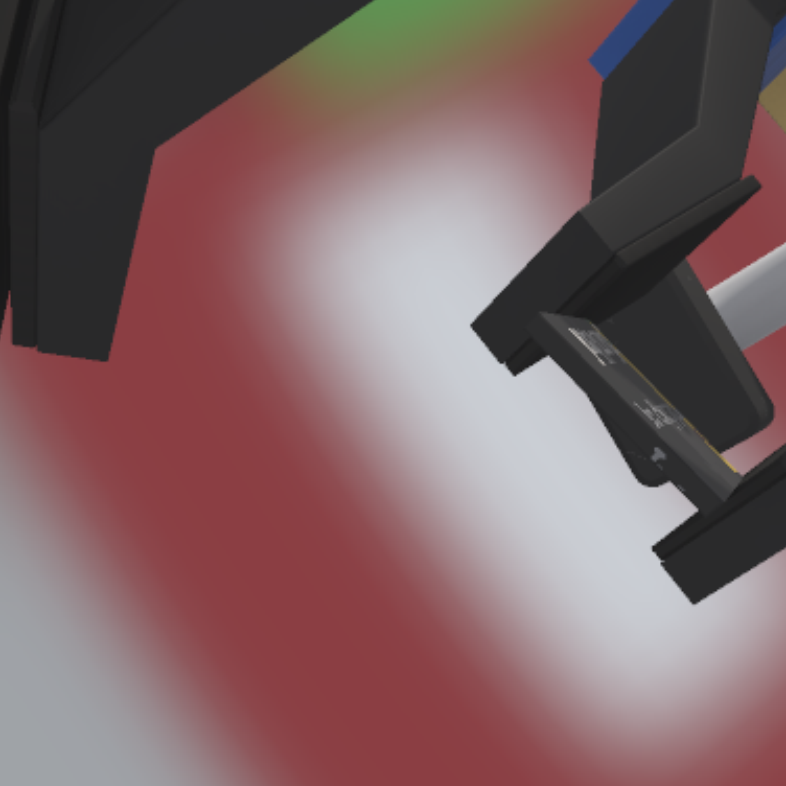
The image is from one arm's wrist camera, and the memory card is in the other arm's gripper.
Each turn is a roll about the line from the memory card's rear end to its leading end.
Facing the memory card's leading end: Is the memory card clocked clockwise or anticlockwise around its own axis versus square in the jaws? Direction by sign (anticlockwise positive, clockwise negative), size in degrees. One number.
+5
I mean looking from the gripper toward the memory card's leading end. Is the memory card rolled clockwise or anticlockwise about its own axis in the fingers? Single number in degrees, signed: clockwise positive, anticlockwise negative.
+5
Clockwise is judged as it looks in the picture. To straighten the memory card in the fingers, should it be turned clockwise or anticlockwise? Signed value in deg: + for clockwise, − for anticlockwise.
+5
